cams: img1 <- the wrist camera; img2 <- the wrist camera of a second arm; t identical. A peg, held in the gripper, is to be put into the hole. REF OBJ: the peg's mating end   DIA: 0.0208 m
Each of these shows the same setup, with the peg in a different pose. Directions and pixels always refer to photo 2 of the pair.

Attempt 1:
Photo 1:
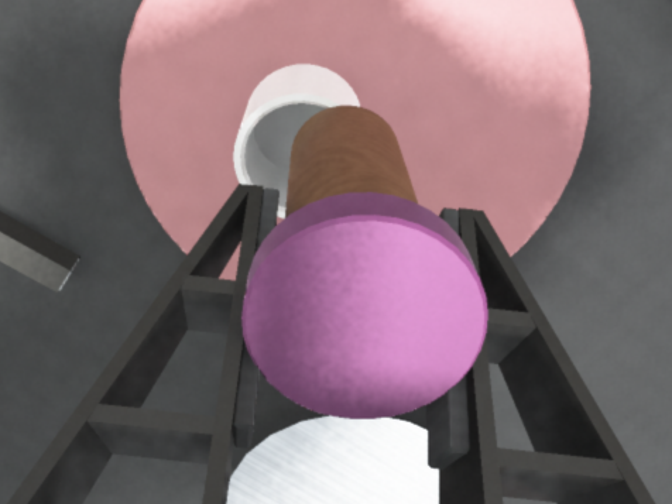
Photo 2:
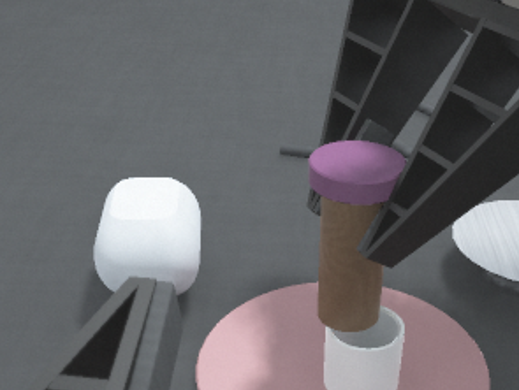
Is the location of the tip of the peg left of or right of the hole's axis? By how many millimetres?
Left, 6.0 mm
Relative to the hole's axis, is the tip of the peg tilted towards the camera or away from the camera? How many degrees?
0°
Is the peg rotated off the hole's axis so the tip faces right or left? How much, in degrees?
0°
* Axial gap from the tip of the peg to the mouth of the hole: 0.2 mm

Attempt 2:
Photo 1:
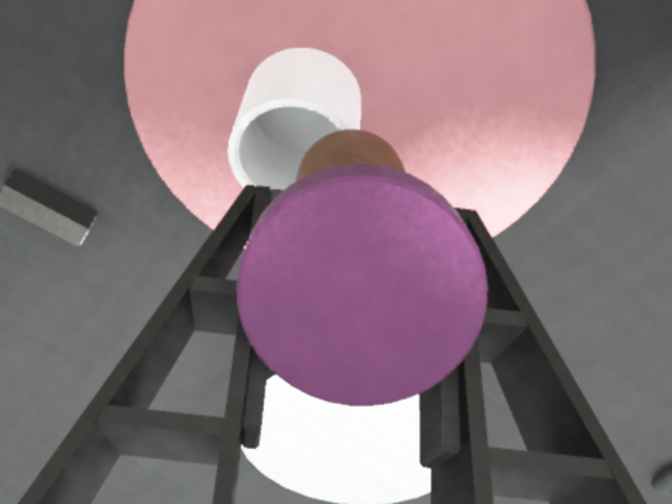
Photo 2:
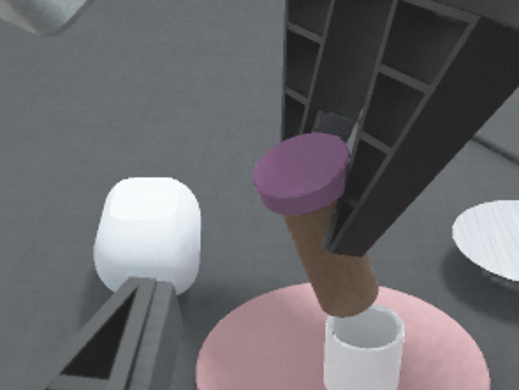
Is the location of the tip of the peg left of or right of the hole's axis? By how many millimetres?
Left, 6.3 mm
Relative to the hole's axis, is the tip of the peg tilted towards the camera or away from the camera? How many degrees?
Away, 12°
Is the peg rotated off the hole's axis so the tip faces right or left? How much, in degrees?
Right, 17°
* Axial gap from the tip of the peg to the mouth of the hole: 5.1 mm

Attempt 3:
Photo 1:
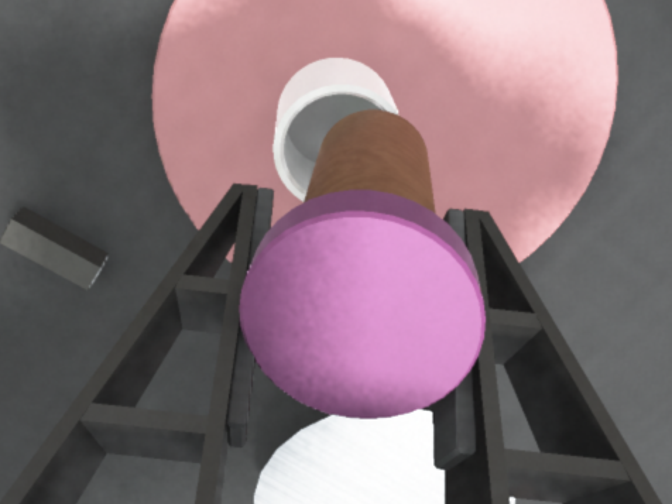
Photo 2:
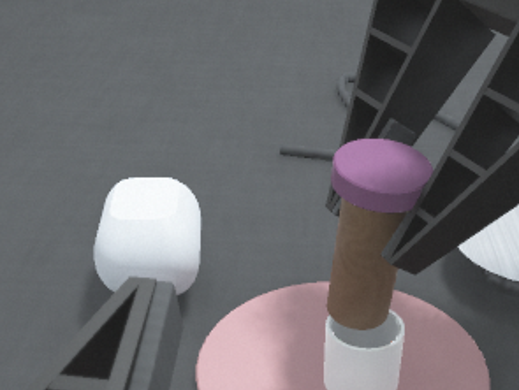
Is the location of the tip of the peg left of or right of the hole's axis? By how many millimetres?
Left, 3.0 mm
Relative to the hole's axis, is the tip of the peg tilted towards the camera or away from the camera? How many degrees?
Away, 6°
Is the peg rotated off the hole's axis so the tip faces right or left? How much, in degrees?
Left, 4°
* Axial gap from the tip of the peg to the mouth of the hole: 2.9 mm

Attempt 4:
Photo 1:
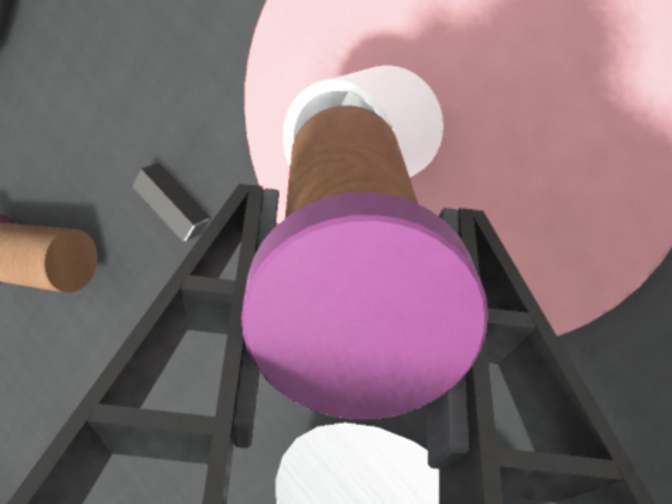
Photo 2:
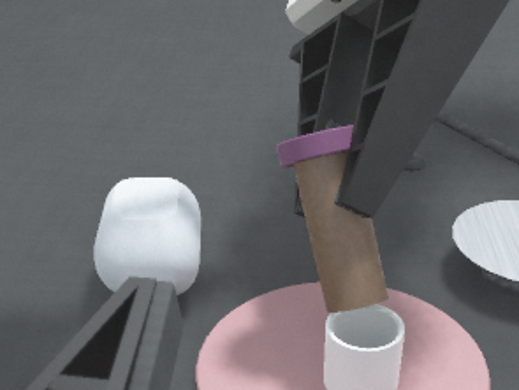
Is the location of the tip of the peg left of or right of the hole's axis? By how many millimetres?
Left, 3.1 mm
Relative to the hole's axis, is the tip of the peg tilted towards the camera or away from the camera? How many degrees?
Towards, 27°
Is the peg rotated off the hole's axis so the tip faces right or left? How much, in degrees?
Right, 17°
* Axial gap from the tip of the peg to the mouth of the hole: 5.6 mm

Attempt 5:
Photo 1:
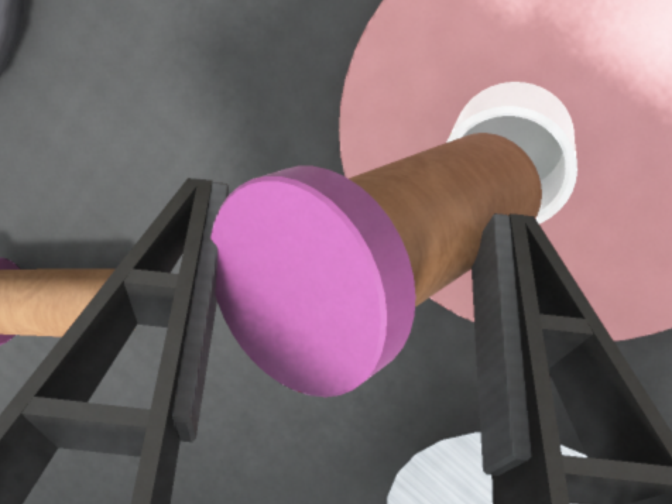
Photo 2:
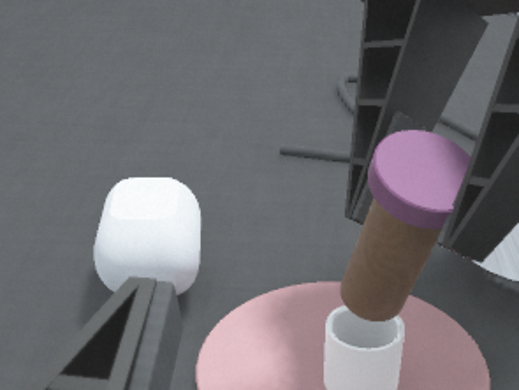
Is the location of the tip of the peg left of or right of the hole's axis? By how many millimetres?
Right, 1.3 mm
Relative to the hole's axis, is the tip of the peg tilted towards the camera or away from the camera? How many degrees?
Away, 18°
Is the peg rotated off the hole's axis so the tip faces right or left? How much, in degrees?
Left, 12°
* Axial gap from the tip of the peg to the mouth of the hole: 14.8 mm

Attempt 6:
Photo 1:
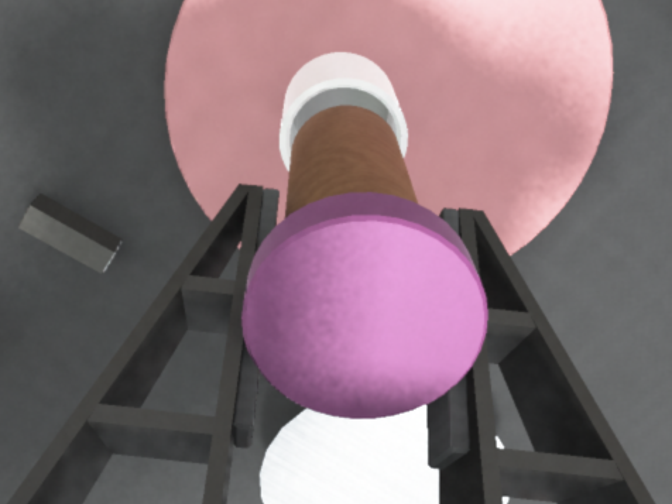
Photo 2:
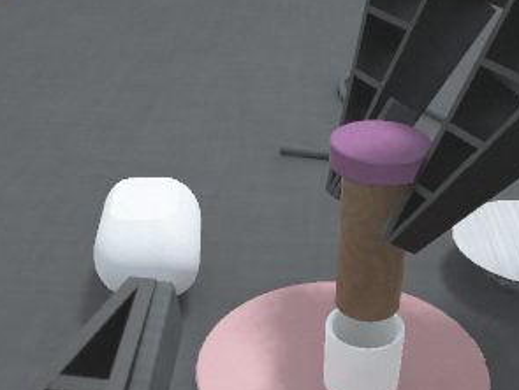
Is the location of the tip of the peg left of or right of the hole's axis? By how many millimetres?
0.0 mm
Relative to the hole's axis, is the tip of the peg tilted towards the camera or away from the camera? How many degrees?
0°
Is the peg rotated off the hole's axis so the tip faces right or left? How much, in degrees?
0°
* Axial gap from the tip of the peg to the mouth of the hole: 9.5 mm
